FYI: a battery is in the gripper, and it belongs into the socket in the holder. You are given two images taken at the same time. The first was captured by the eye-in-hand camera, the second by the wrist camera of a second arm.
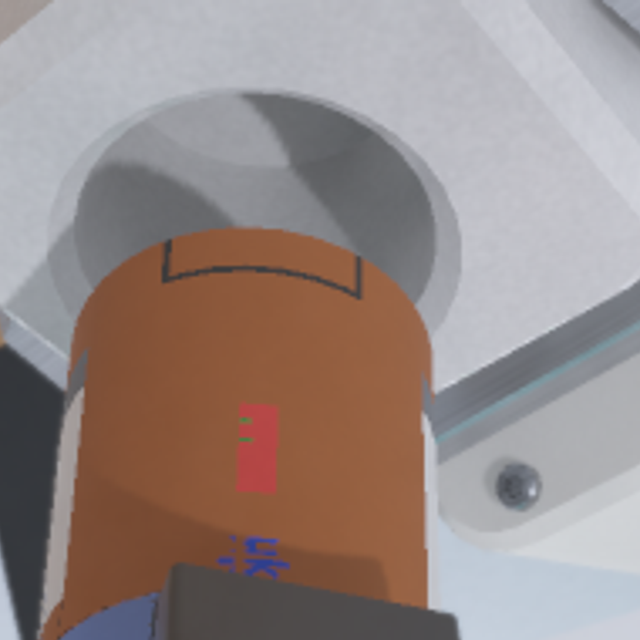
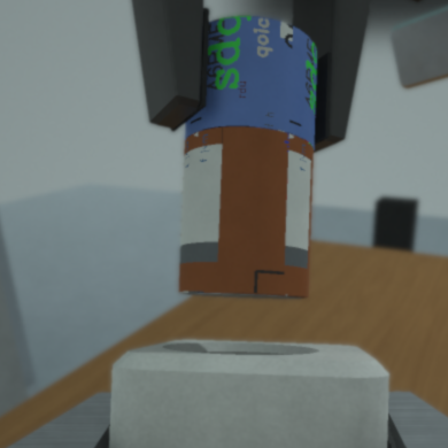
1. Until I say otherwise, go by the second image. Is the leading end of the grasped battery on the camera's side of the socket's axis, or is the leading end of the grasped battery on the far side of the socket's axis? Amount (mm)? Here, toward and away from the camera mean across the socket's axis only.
0.1 mm to the camera's side

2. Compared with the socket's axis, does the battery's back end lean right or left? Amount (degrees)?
0 degrees
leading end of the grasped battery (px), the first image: (252, 365)
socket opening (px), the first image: (255, 264)
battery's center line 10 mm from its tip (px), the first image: (248, 471)
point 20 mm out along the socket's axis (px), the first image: (247, 468)
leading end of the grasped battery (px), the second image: (244, 296)
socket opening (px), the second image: (242, 347)
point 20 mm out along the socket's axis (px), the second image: (245, 248)
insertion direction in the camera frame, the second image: [-0.03, 1.00, -0.02]
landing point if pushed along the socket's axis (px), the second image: (242, 348)
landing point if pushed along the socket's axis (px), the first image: (256, 264)
